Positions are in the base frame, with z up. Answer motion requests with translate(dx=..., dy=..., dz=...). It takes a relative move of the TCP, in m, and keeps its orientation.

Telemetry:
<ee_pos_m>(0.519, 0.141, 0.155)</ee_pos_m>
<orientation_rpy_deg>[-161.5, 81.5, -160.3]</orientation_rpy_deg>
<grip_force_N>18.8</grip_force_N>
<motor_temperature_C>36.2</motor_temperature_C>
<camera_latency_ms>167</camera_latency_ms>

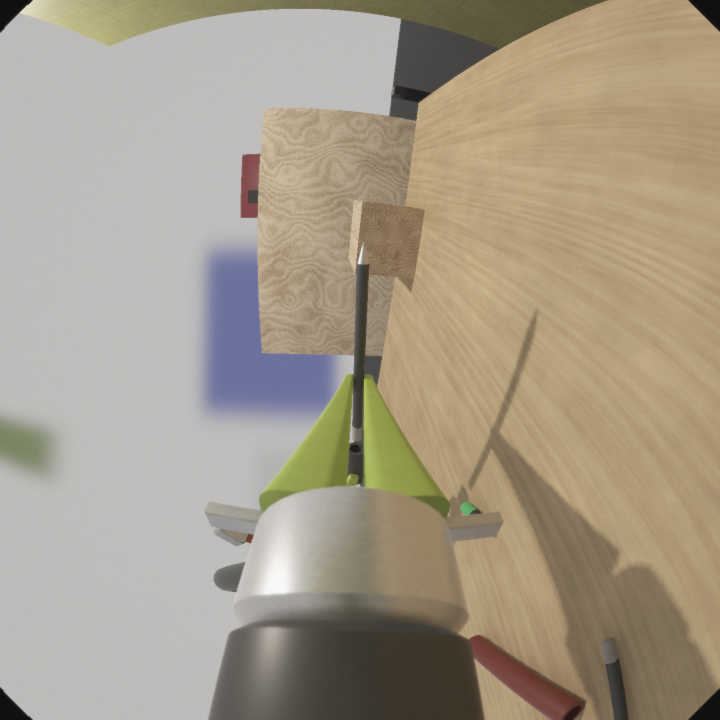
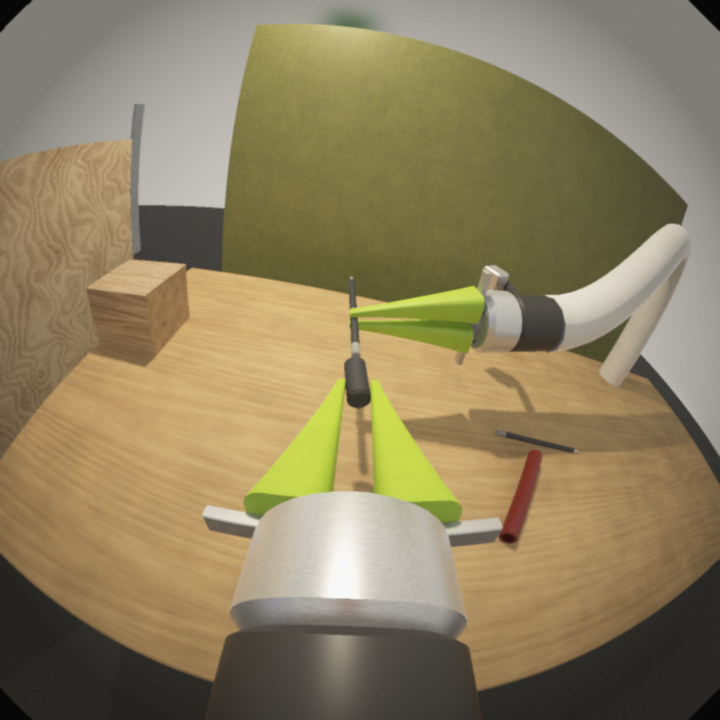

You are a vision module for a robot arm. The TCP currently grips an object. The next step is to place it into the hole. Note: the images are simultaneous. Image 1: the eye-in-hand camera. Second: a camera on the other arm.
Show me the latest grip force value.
18.8 N
